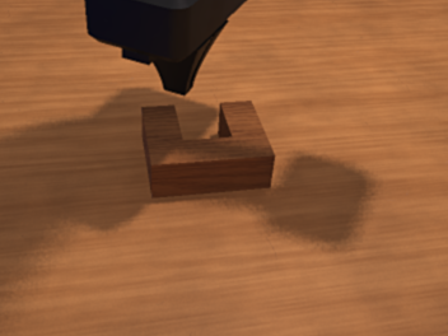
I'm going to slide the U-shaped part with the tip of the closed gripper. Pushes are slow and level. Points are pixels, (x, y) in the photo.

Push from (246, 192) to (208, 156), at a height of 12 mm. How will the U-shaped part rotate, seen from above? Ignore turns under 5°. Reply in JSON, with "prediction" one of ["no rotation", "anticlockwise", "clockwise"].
{"prediction": "no rotation"}
